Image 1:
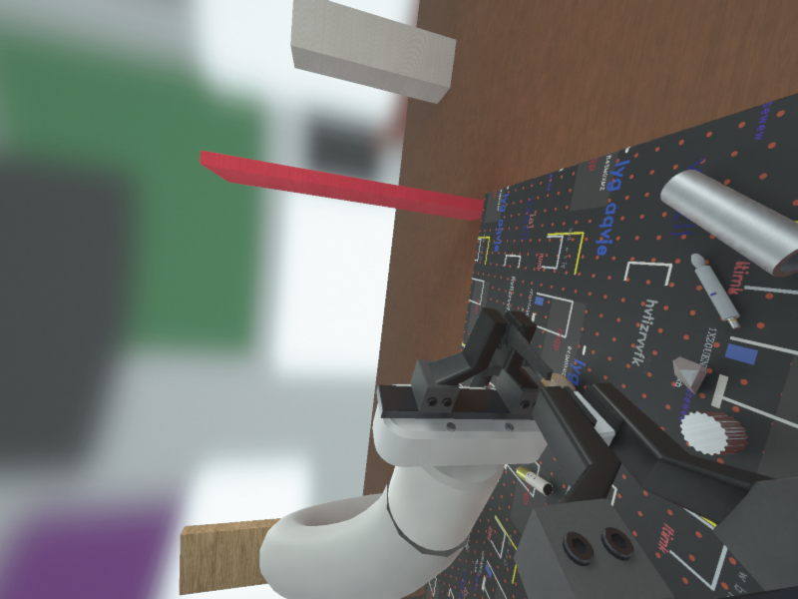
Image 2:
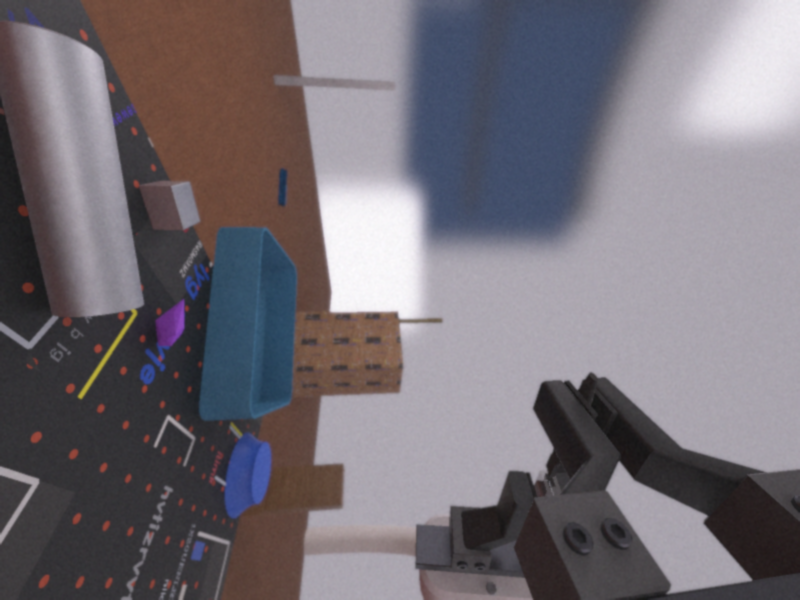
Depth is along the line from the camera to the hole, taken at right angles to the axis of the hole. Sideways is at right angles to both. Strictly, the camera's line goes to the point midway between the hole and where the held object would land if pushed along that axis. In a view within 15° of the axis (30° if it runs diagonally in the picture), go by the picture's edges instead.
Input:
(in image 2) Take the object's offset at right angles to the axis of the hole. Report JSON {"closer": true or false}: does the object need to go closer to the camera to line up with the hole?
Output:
{"closer": false}
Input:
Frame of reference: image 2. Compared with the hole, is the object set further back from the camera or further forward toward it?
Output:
Further forward
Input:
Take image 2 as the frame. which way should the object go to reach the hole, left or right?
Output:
right
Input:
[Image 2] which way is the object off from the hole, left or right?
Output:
left
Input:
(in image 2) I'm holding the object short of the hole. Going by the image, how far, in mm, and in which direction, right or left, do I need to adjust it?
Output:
1.2 mm, right
